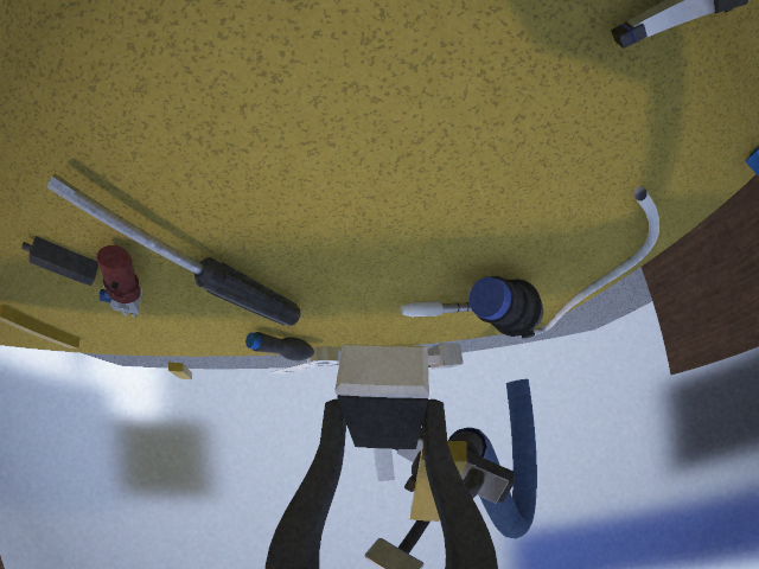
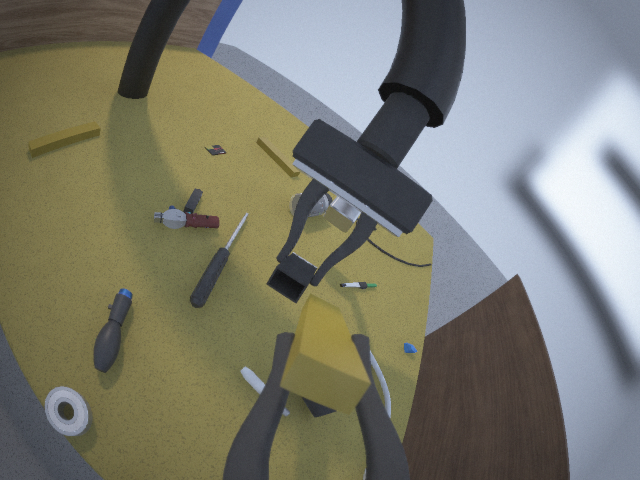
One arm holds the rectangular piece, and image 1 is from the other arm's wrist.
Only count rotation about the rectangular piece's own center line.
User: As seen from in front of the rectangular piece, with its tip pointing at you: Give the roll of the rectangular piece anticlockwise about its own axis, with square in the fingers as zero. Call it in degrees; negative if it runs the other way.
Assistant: 26
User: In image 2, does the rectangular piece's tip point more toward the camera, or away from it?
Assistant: Away
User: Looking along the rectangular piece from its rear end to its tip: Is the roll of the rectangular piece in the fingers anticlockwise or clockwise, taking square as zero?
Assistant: Clockwise
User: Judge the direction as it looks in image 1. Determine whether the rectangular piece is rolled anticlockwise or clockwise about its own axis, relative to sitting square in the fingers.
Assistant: Anticlockwise
